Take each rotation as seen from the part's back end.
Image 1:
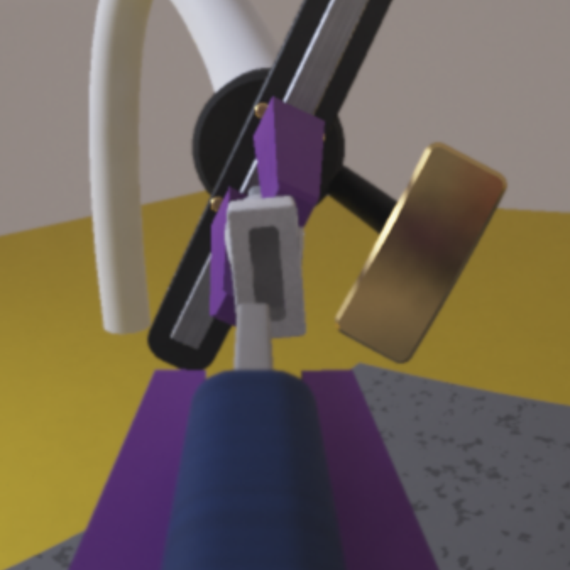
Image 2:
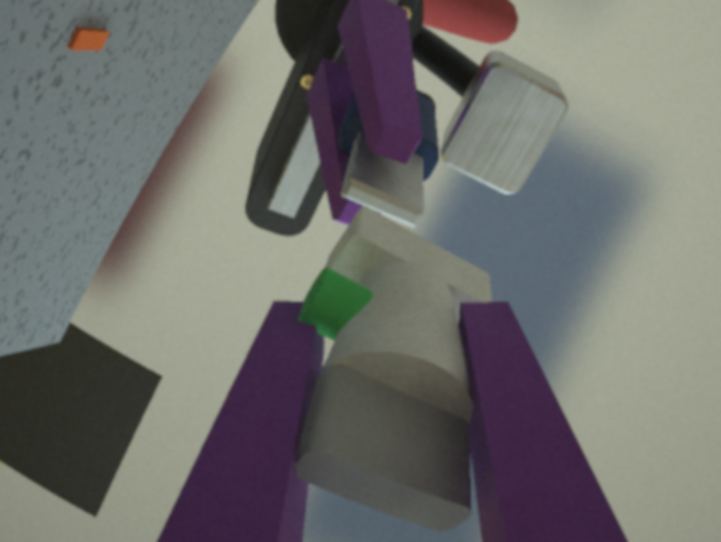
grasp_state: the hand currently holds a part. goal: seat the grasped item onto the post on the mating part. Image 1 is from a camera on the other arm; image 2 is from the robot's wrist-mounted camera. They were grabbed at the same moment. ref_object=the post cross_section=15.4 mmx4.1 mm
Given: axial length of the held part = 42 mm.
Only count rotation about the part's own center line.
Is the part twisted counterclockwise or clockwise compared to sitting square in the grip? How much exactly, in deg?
30° clockwise

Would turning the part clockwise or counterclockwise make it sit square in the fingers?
Counterclockwise
